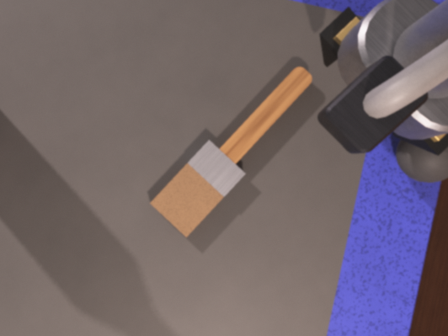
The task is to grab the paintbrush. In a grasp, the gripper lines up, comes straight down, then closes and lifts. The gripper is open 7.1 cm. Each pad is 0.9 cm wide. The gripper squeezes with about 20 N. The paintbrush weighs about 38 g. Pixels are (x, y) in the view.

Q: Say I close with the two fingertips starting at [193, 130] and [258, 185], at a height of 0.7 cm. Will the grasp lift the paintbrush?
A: Yes.
